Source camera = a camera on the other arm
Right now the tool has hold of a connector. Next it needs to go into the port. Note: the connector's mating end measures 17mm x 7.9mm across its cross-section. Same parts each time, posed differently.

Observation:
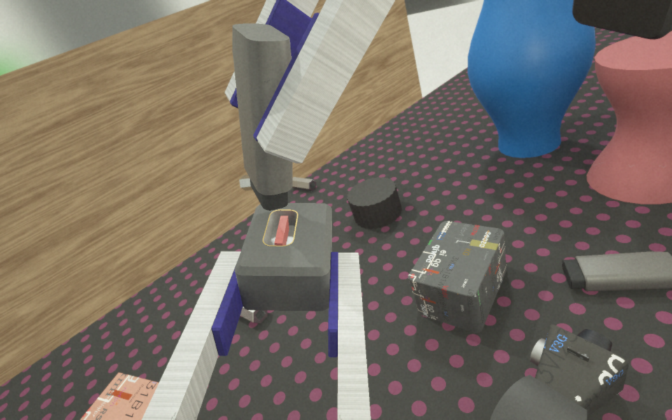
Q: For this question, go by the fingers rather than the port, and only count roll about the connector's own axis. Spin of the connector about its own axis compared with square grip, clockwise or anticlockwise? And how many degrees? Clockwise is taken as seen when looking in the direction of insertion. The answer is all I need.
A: 0°
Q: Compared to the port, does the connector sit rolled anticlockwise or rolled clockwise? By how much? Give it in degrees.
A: anticlockwise, 28°
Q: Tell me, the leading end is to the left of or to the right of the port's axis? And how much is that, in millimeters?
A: left, 2.7 mm
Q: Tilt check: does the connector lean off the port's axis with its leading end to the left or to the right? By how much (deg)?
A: left, 3°
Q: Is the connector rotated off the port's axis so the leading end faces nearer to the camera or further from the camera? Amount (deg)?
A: further, 3°

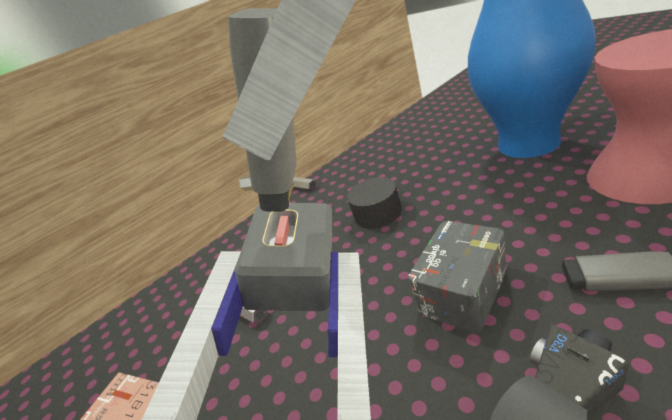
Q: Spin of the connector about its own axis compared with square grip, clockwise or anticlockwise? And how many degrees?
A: 0°
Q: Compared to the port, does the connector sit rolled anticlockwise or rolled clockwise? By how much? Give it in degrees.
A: 0°
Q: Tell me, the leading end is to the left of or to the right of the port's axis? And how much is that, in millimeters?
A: 0.0 mm
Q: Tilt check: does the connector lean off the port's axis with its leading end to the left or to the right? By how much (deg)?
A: 0°
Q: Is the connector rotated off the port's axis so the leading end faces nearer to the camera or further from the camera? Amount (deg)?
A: 0°

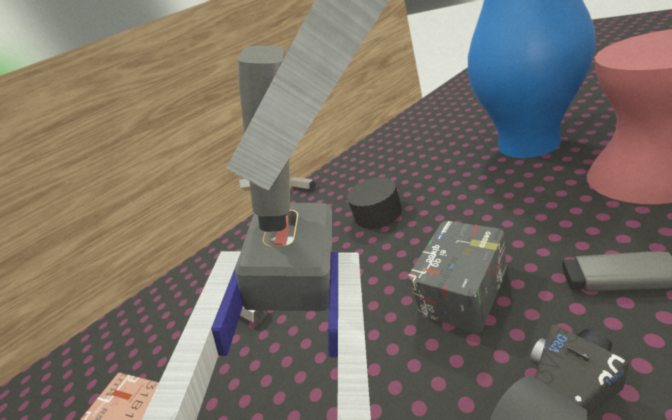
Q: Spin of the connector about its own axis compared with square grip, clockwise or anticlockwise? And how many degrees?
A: anticlockwise, 7°
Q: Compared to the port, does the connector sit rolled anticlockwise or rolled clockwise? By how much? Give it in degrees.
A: anticlockwise, 7°
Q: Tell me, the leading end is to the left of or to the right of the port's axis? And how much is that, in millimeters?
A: left, 1.9 mm
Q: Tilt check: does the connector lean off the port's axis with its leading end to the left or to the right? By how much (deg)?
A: left, 2°
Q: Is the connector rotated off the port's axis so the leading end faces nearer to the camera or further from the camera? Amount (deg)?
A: further, 1°

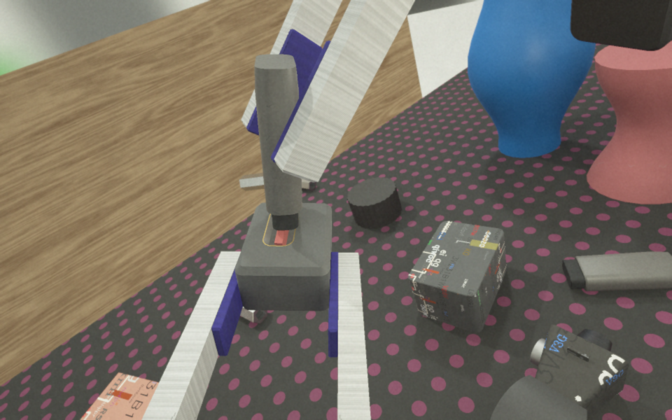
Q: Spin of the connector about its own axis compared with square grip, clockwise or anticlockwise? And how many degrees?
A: clockwise, 18°
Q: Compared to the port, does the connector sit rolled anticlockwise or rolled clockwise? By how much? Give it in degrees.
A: anticlockwise, 10°
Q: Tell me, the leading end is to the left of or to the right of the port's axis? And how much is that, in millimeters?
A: right, 1.5 mm
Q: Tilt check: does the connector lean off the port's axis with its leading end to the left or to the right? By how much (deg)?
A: left, 2°
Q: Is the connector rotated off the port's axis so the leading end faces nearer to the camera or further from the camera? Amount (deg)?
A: nearer, 1°

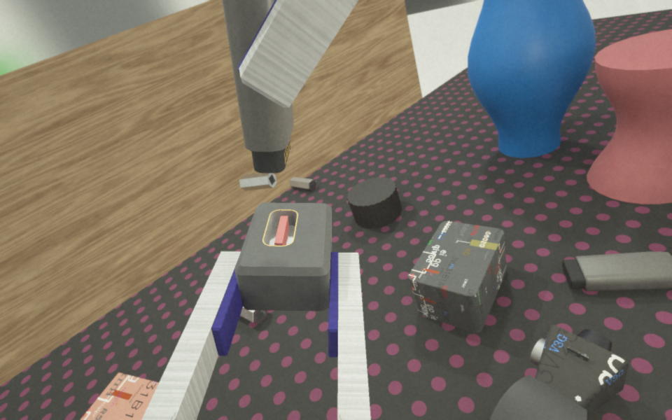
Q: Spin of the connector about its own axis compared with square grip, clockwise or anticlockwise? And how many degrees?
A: clockwise, 16°
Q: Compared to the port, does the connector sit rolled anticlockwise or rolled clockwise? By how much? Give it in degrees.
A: 0°
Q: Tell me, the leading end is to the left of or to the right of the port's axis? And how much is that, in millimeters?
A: left, 0.1 mm
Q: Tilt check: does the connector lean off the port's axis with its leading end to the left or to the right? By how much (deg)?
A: 0°
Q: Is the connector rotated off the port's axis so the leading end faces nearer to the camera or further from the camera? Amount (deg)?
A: 0°

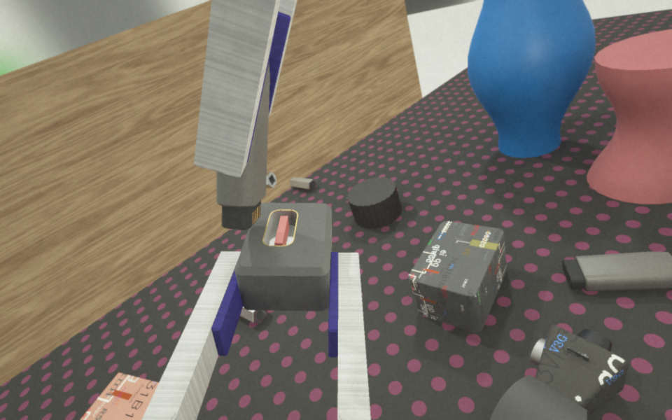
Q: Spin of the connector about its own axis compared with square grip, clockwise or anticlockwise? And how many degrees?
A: clockwise, 1°
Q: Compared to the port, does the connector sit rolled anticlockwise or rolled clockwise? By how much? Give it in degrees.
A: 0°
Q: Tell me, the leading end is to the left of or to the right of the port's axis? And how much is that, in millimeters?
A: left, 11.0 mm
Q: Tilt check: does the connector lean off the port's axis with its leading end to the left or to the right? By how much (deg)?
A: left, 10°
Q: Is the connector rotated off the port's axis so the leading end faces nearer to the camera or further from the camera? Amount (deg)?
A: nearer, 20°

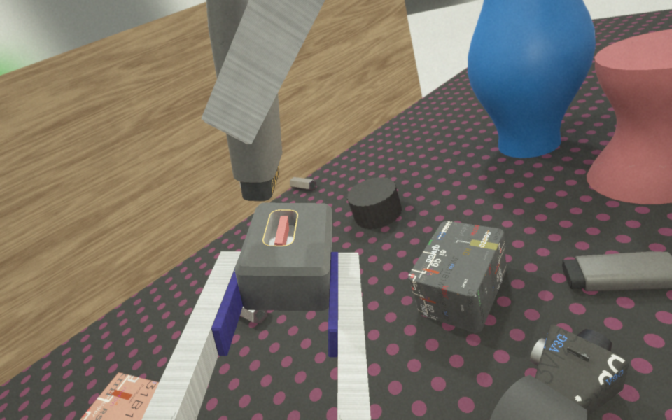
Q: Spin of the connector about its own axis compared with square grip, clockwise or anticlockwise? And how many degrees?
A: clockwise, 2°
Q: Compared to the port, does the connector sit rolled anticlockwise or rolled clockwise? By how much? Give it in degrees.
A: clockwise, 1°
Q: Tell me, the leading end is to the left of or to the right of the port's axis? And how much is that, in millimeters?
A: left, 4.1 mm
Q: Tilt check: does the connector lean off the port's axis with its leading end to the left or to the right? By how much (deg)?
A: left, 1°

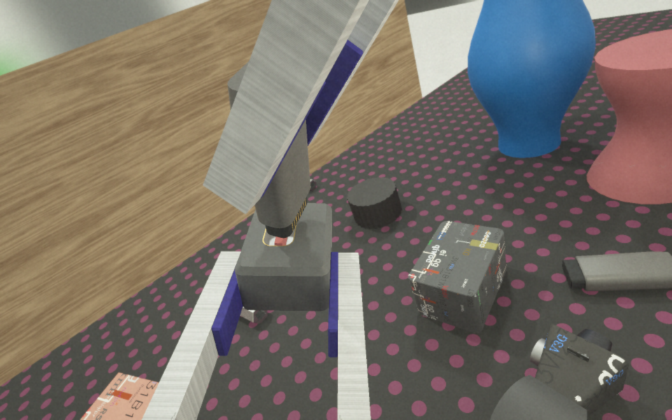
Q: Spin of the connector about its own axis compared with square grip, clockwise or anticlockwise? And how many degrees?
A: 0°
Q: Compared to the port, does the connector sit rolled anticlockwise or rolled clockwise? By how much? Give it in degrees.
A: clockwise, 17°
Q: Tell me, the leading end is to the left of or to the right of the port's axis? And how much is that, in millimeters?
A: right, 2.3 mm
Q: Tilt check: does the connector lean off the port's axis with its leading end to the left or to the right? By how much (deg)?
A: right, 2°
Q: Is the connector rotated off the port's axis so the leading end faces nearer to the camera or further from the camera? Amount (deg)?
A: further, 13°
